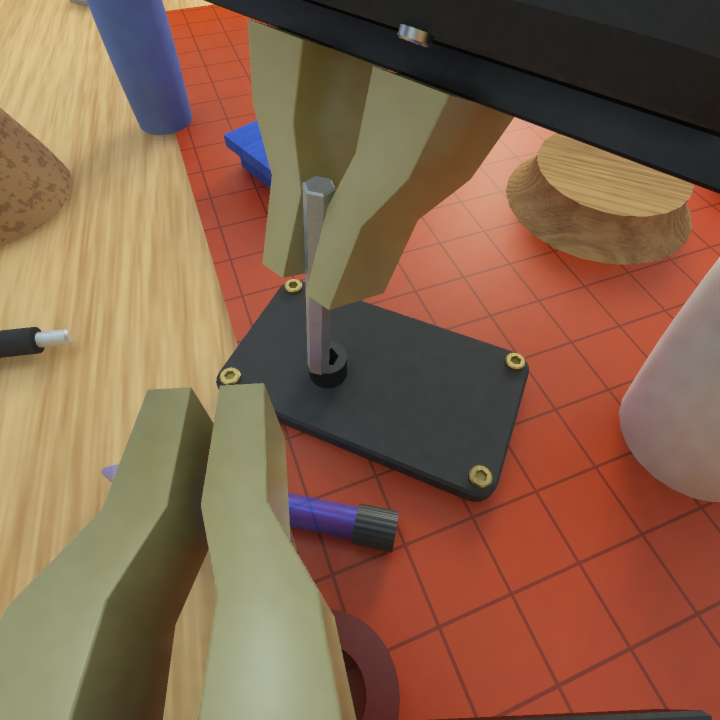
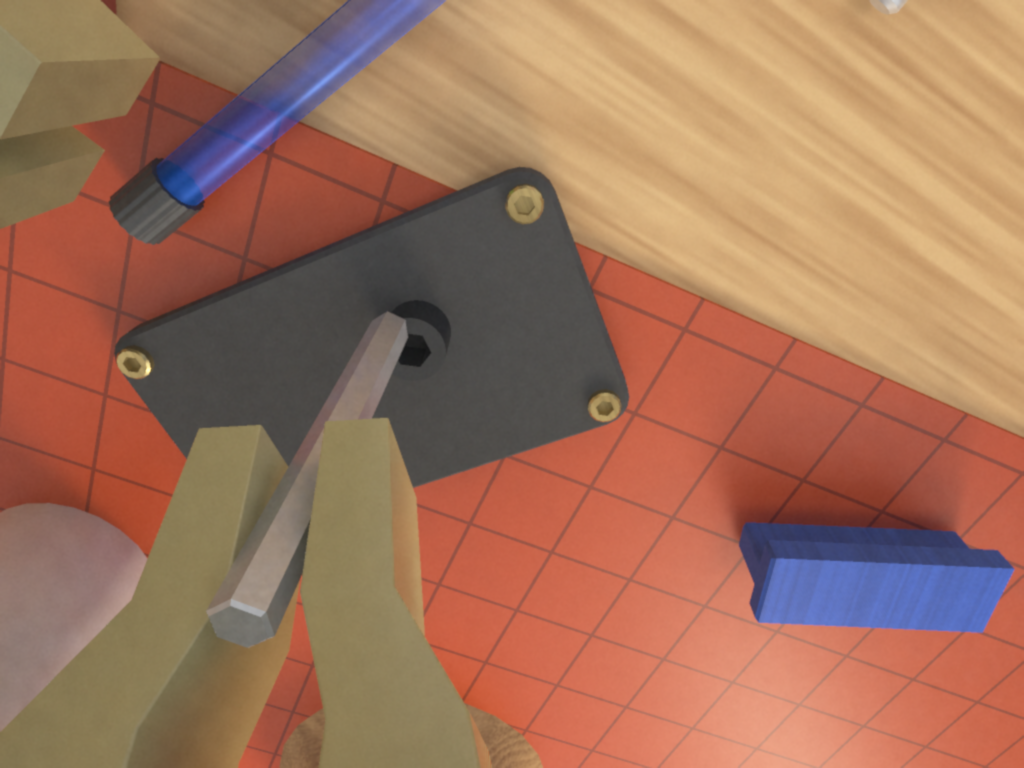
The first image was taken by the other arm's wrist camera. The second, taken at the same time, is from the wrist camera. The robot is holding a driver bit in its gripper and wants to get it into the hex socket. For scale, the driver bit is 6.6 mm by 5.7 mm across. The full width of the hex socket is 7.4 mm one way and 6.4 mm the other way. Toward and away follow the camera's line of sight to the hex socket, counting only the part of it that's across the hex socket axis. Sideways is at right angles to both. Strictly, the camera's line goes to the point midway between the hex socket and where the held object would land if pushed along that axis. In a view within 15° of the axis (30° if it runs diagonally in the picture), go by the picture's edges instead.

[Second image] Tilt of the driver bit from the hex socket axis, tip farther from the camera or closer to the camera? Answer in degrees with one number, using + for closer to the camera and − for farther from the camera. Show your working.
Tip at [390, 327]
50 mm back along its center line: [288, 530]
If it were straight, that would be at [302, 511]
The difference has a component of 23.8 px farther from the camera
At about 7.1 px/mm, that's 23.8 / 7.1 = 3.4 mm
Its tail end leans asin(3.4 / 50) = 4° that way, so its tip points closer to the camera
So: 4

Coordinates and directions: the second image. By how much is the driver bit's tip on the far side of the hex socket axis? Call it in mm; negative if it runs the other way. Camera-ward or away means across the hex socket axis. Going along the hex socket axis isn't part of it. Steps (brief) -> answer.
The second image: tip at [390, 327], hex socket at [411, 350]
The first image: tip at [318, 366], hex socket at [327, 356]
Let g be the gap along the axis, d the offset away from the second image's camera, and s the offset to the right in the second image
s ≈ -4.8 mm
In the second image it looks -2.3 mm out along the axis: 0.45 g + 0.89 d + 0.04 s = -2.3
In the first image it looks -2.9 mm across the axis (right is positive): 0.98 d - 0.22 s = -2.9
Solving: g = 3.3 mm, d = -4.0 mm
So: -4.0

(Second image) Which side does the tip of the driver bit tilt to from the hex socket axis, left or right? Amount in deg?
1 degree right

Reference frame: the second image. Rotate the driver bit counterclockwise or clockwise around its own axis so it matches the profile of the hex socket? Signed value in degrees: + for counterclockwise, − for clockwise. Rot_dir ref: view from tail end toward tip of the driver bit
19

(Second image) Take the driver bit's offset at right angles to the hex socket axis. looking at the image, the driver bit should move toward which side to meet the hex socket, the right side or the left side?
the right side
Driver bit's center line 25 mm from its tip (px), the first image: [318, 312]
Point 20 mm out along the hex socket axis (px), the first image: [323, 316]
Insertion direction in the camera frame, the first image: [-0.01, 0.56, 0.83]
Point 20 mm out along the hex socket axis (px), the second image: [390, 404]
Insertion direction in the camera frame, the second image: [0.03, -0.46, 0.89]
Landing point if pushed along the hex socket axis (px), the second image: [394, 320]
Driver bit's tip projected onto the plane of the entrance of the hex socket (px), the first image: [318, 372]
